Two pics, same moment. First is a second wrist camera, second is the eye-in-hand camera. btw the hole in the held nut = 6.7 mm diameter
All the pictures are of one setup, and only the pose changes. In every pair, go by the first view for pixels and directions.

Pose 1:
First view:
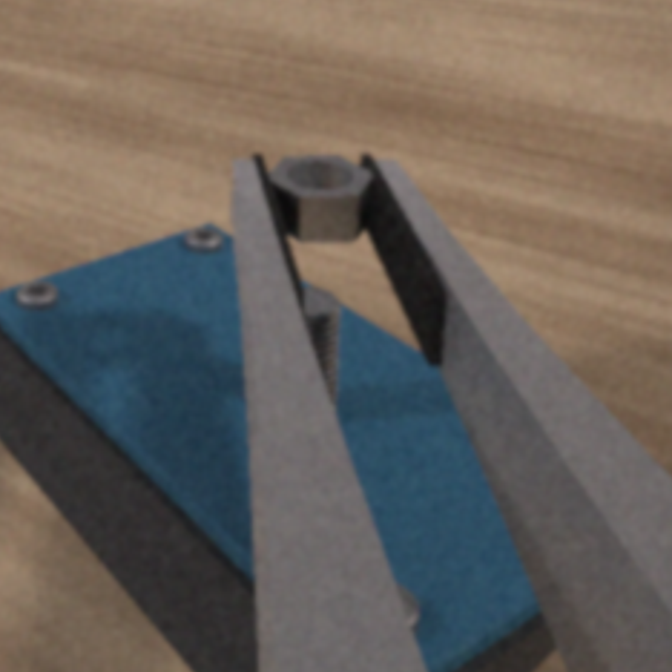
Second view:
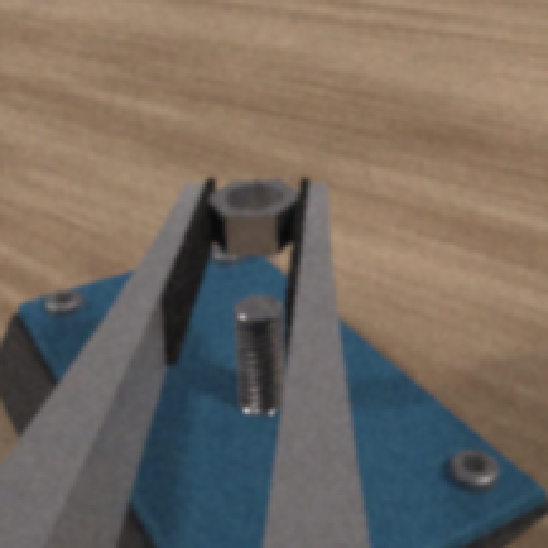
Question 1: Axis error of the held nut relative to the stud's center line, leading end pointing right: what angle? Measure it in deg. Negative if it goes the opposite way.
1
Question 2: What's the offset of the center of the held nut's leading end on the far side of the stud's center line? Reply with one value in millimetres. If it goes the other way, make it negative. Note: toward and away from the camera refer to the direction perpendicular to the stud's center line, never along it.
-1.1
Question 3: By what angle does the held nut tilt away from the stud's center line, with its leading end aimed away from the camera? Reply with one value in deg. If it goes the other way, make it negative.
1

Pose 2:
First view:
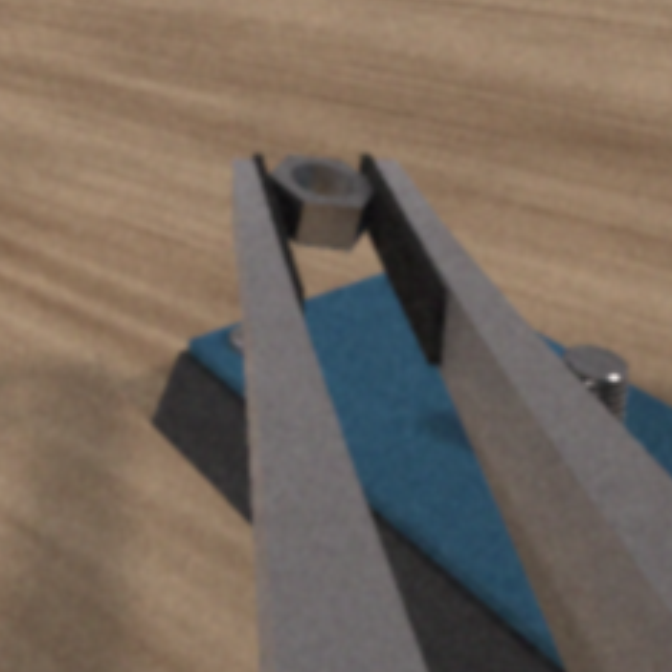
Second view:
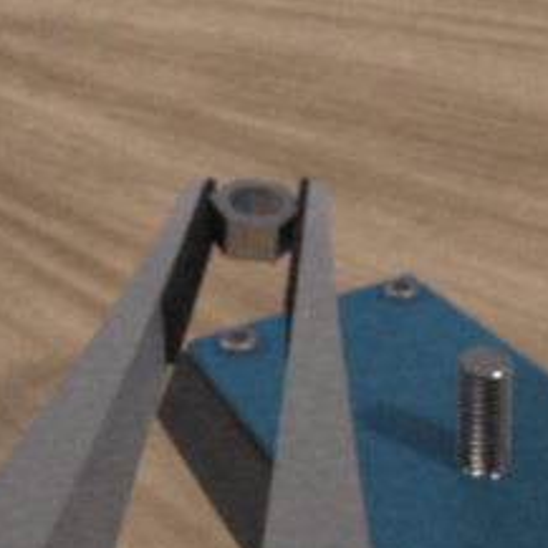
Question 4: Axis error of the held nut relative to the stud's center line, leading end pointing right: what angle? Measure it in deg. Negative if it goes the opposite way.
-9
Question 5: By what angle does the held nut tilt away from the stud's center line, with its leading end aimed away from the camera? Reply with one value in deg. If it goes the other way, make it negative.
3

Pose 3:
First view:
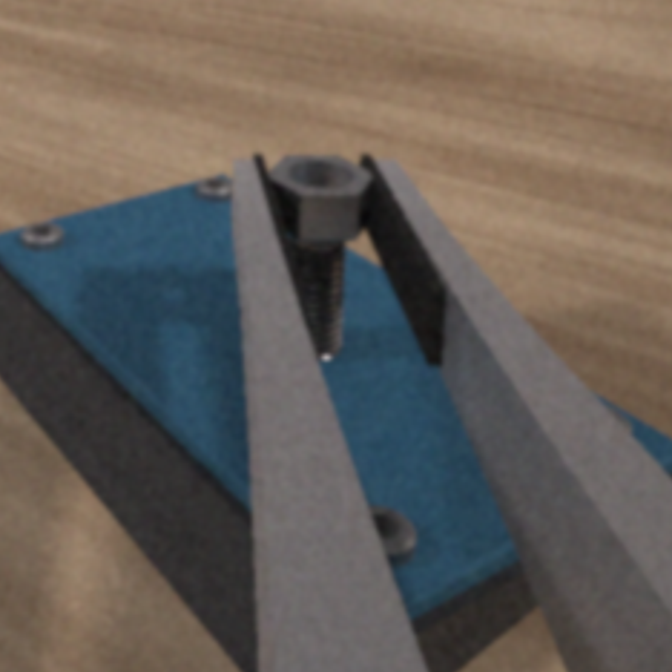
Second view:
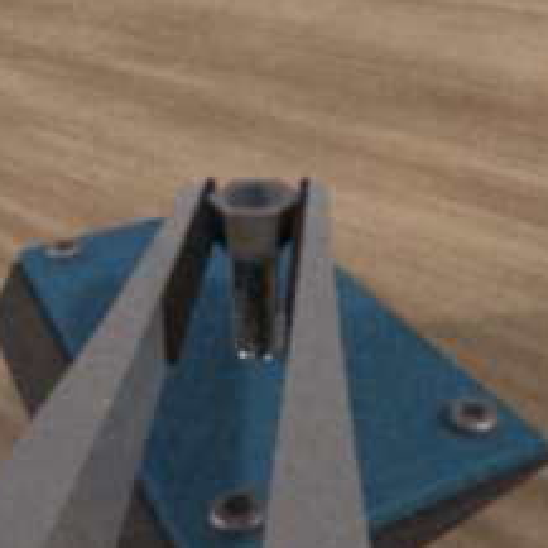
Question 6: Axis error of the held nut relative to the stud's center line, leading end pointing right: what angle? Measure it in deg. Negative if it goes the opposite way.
0
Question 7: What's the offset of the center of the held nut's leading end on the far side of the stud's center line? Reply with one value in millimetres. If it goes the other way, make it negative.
0.0
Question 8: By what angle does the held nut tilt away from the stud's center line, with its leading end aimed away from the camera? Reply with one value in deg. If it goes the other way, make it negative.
0
